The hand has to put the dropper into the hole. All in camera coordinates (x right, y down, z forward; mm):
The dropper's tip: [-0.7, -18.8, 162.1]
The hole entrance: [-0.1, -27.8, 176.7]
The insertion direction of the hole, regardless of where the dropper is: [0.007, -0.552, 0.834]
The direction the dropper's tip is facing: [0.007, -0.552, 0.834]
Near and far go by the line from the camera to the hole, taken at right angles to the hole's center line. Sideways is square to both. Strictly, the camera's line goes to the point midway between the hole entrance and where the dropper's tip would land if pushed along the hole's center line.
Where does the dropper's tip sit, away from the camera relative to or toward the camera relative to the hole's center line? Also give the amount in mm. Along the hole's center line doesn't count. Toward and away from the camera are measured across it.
Toward, 0.6 mm

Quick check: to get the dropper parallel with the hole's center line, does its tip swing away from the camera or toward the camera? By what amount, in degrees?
0°

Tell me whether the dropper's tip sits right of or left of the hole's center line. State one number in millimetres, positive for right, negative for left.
-0.5
